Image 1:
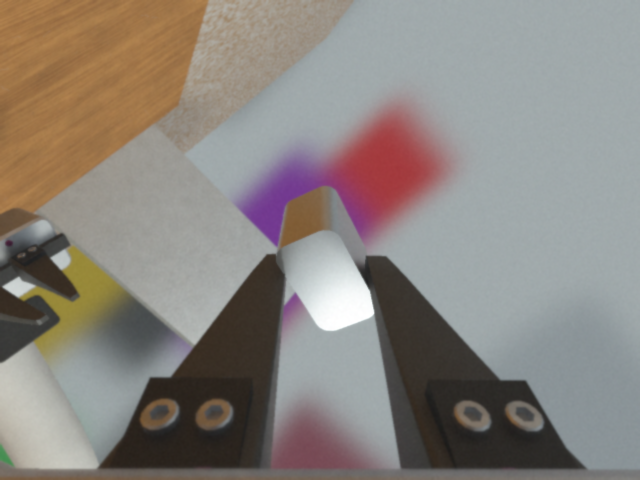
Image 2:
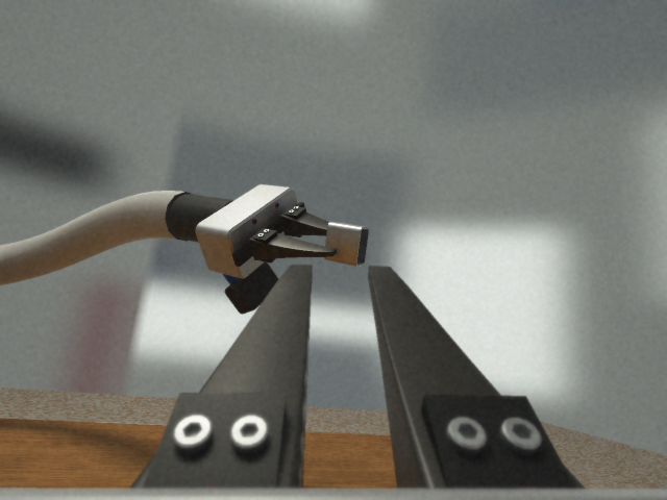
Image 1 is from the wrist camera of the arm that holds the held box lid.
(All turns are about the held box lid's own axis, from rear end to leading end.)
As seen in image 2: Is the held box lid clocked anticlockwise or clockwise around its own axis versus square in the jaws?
Clockwise
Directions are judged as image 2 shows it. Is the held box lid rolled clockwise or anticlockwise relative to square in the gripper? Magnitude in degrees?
28° clockwise
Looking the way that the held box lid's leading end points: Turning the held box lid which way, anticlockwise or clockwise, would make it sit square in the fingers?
Clockwise
